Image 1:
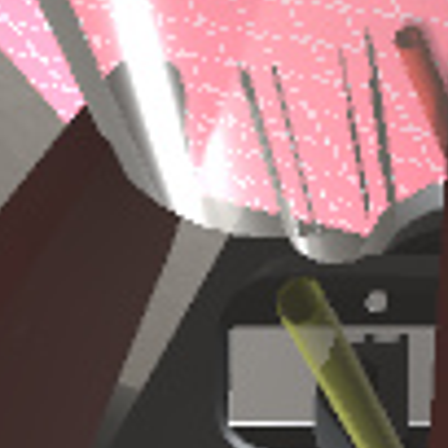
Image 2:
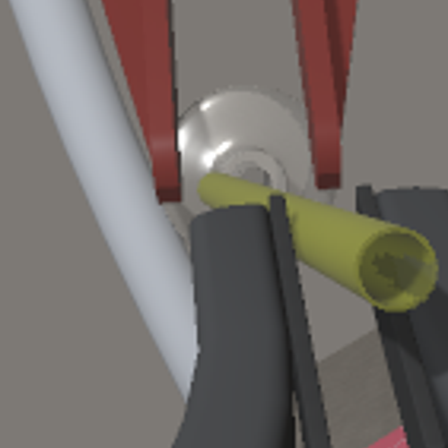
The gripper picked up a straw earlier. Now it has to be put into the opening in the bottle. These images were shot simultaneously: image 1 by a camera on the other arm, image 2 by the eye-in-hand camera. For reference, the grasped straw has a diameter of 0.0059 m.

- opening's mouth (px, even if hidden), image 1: (339, 209)
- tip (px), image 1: (299, 300)
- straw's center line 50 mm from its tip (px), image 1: (371, 431)
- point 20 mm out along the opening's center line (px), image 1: (355, 282)
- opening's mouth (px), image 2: (253, 185)
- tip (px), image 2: (215, 189)
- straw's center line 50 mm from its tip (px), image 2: (257, 208)
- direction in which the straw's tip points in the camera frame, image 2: [-0.10, -0.04, 0.99]
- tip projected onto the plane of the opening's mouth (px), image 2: (214, 181)
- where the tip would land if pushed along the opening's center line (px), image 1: (275, 220)

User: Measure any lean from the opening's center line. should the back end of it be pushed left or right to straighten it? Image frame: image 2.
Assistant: left

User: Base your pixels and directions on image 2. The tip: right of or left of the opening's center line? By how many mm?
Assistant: left, 7 mm

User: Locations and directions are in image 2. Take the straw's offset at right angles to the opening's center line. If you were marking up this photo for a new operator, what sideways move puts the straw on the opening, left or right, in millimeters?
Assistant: Right, 7 mm

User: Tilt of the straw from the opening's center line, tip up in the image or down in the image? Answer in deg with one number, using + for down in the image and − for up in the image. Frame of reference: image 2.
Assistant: 1
